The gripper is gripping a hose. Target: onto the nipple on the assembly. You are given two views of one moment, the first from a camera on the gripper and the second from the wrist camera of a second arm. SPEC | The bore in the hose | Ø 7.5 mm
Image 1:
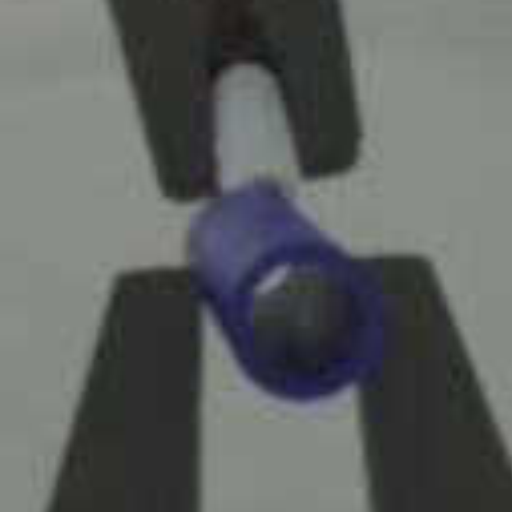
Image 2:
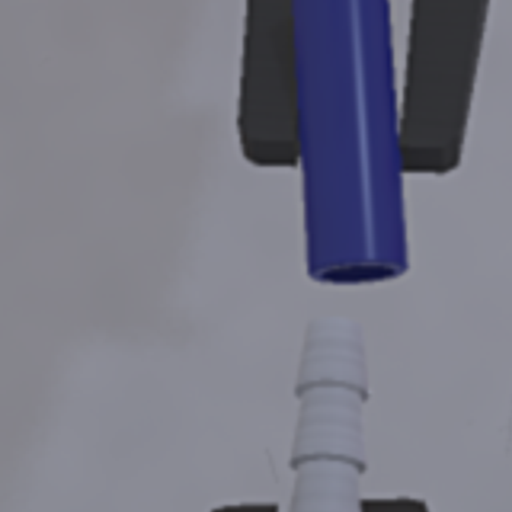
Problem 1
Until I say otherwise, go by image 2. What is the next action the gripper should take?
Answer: Swing the hose's rear end 6 degrees right and 14 degrees to the far side, pivoting on its leading end. Shift the hose 2 mm left and 1 mm to the near side. Then push it straight on.
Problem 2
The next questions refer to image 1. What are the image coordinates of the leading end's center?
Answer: [246, 249]
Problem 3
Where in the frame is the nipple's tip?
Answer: [264, 203]
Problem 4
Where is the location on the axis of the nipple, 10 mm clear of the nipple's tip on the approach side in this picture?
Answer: [272, 251]
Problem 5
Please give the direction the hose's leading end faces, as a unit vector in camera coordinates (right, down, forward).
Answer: [-0.16, 0.07, 0.98]
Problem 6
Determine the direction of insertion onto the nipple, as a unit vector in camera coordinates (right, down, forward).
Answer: [-0.09, -0.18, 0.98]
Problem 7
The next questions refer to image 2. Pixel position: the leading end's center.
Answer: [358, 274]
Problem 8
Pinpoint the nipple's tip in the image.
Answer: [334, 328]
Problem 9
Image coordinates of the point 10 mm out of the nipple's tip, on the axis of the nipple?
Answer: [339, 237]
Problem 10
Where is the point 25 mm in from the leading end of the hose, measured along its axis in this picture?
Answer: [343, 40]
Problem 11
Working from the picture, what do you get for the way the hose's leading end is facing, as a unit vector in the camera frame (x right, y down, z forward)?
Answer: [0.06, 0.96, -0.29]
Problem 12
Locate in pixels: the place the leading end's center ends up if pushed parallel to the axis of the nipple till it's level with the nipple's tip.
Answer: [355, 334]
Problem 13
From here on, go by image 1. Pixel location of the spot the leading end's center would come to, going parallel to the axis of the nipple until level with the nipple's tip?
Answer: [242, 218]
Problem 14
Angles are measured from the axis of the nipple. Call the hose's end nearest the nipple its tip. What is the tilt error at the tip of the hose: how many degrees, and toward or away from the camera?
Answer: 14° away from the camera
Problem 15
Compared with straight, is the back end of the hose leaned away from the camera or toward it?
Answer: Toward the camera
